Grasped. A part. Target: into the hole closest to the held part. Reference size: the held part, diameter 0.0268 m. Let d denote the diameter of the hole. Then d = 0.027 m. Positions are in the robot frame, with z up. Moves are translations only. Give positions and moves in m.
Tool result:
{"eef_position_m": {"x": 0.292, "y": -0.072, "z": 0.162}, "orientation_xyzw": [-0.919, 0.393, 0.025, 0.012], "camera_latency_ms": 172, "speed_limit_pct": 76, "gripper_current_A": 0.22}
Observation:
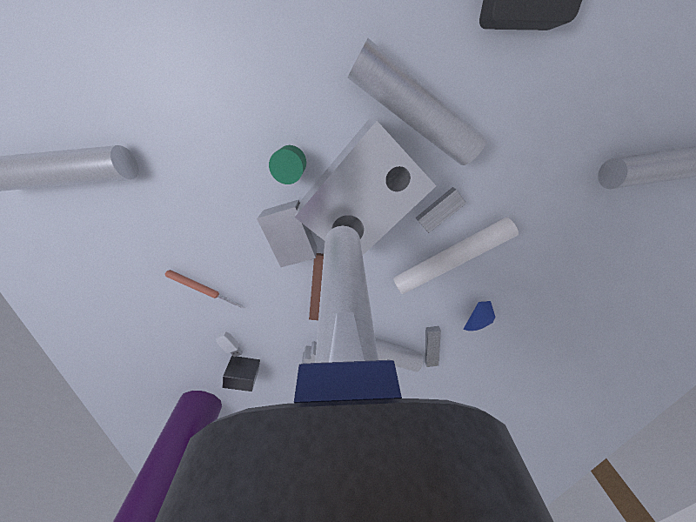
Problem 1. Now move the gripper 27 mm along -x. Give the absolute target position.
{"x": 0.265, "y": -0.072, "z": 0.162}
